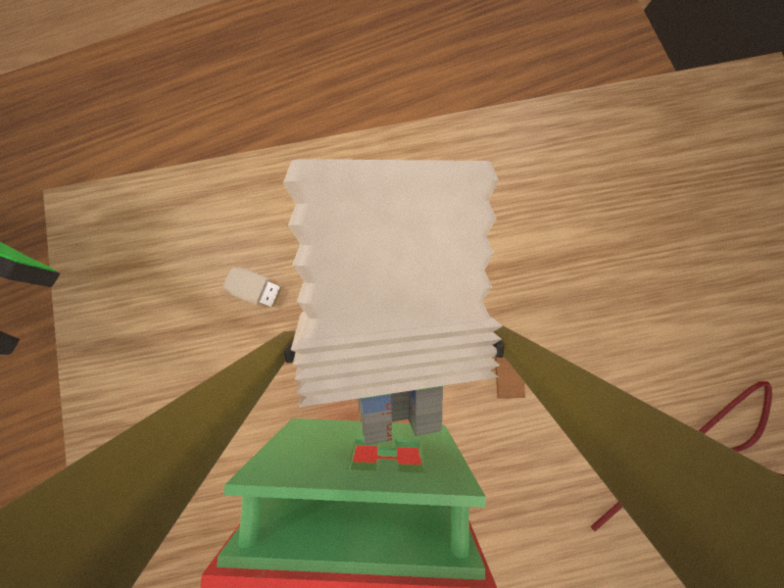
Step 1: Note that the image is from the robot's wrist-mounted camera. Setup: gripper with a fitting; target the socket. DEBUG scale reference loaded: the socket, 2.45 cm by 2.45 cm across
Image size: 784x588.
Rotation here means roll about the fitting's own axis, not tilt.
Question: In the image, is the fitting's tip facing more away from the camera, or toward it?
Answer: away
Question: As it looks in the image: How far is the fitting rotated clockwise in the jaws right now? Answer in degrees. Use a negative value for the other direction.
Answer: -12
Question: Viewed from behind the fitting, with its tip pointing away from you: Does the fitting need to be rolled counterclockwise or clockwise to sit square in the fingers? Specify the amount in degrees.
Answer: clockwise, 12°
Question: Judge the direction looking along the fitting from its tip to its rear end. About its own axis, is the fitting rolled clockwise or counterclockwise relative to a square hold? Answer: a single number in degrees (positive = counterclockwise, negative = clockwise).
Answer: -12
